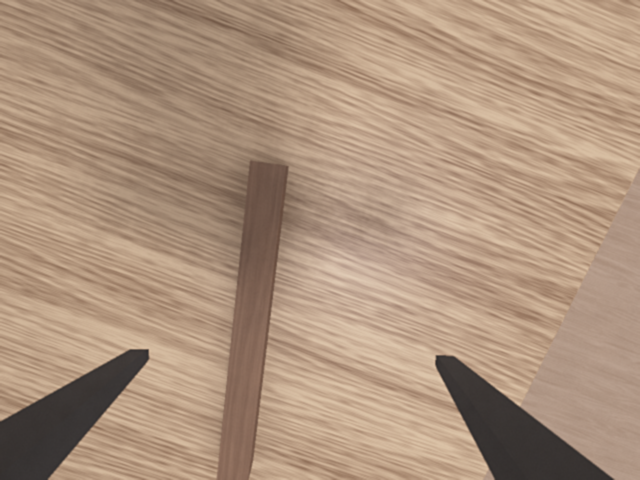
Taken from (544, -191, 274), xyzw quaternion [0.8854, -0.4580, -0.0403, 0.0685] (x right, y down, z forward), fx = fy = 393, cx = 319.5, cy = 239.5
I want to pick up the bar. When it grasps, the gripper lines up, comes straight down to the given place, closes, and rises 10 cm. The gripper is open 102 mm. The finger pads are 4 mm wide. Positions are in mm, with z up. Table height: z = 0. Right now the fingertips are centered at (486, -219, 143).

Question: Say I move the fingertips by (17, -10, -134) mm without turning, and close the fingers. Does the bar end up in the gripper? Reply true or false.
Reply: false

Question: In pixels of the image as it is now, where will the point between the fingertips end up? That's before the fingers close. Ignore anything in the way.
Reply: (333, 258)

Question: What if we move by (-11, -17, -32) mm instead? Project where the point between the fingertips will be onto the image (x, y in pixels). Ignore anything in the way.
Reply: (313, 364)

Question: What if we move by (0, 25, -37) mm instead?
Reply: (251, 287)
